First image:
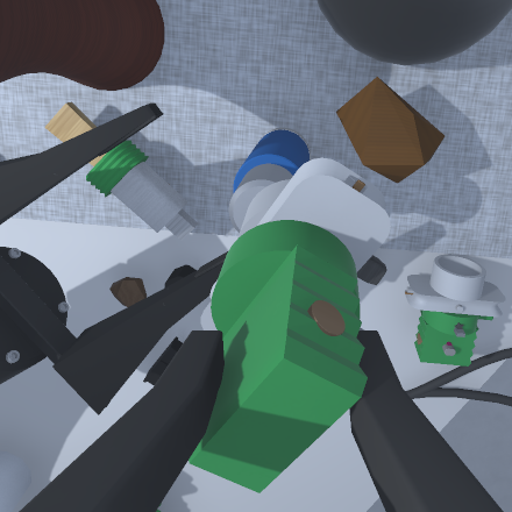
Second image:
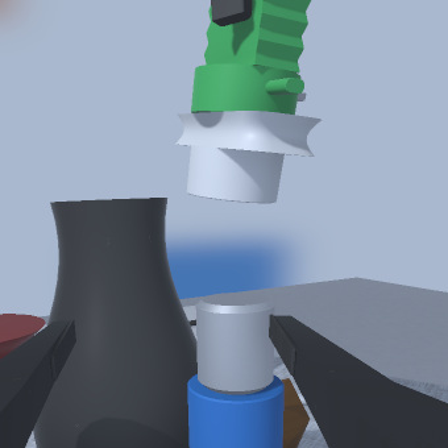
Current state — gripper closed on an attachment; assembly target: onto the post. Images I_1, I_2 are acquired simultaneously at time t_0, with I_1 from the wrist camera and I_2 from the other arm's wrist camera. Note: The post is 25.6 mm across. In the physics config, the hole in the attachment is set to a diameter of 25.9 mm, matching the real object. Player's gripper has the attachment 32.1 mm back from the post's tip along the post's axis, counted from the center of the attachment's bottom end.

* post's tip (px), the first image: (261, 213)
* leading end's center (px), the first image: (296, 224)
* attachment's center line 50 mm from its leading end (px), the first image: (279, 358)
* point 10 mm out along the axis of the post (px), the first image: (257, 223)
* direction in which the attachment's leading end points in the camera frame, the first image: [0.02, -0.41, 0.91]
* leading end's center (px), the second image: (231, 197)
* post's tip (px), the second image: (234, 298)
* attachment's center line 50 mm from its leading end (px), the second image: (253, 27)
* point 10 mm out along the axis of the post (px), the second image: (234, 268)
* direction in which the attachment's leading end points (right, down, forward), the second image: [-0.09, 0.93, 0.36]
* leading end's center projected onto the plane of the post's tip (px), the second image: (231, 289)
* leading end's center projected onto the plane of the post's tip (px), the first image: (300, 192)
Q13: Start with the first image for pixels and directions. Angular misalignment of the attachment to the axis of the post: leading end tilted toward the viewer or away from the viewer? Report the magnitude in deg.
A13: toward, 9°
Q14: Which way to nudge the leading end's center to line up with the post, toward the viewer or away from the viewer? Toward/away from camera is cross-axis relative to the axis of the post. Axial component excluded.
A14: away
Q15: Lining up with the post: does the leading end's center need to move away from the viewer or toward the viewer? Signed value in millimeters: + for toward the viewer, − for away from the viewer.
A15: -12
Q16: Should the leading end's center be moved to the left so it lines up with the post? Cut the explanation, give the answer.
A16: yes
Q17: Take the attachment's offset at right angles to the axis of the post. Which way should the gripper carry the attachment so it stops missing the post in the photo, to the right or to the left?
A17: It should carry it to the left.
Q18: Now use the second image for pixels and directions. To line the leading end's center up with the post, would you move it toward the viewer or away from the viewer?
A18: toward
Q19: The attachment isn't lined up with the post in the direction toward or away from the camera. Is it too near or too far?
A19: Too far
